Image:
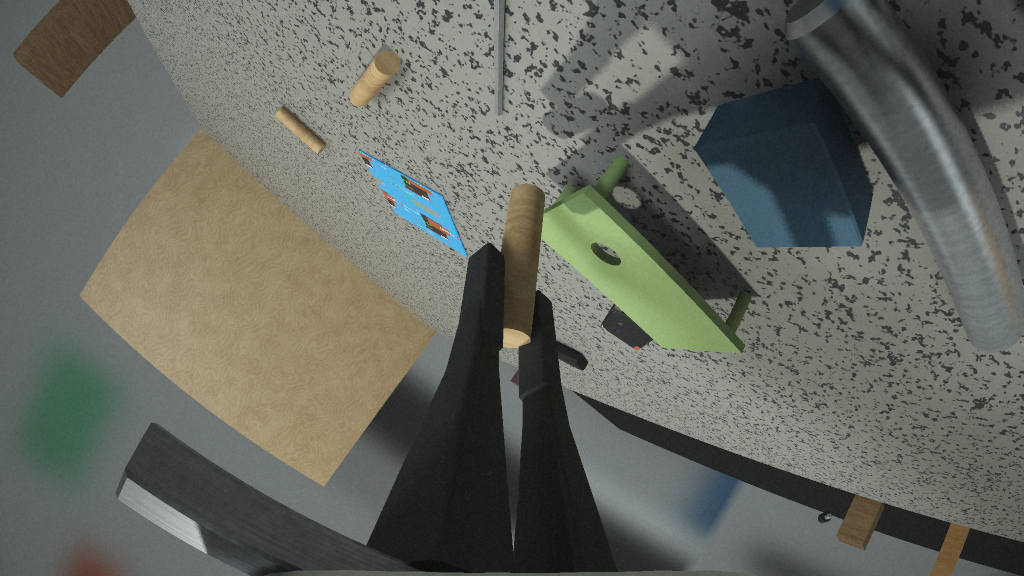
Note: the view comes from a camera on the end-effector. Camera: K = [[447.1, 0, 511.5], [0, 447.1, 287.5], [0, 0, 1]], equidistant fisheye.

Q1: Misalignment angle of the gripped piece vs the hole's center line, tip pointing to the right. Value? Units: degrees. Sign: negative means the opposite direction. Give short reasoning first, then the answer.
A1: Tip at x=527, y=196
30 mm back along its center line: x=517, y=276
If it were straight, that would be at x=468, y=271
The difference has a component of 44.3 px to the right
At about 3.62 px/mm, that's 44.3 / 3.62 = 12.2 mm
Its back end leans asin(12.2 / 30) = 24° that way, so its tip points to the left
So: -24
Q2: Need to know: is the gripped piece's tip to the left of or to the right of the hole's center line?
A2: Left
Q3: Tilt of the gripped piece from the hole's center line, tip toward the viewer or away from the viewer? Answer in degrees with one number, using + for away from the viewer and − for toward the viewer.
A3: 21
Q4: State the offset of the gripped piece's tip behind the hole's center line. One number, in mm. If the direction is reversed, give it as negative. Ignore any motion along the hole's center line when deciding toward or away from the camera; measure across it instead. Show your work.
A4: Tip at x=527, y=196, hole at x=605, y=254
Gap along the axis ≈ 4.4 mm
Pushed straight in, it lands at x=535, y=186
Its miss has a component of 14.1 px toward the viewer
Scale that way ≈ 1.37 px/mm
Offset = 14.1 / 1.37 = 10.3 mm
So: -10.3
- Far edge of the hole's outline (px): x=600, y=259
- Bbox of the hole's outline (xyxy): [590, 242, 620, 265]
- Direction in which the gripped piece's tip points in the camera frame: [0.12, -0.84, 0.54]
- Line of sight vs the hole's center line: 65°
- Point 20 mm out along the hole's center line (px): x=573, y=302
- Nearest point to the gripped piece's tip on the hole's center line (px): x=599, y=264
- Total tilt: 31°
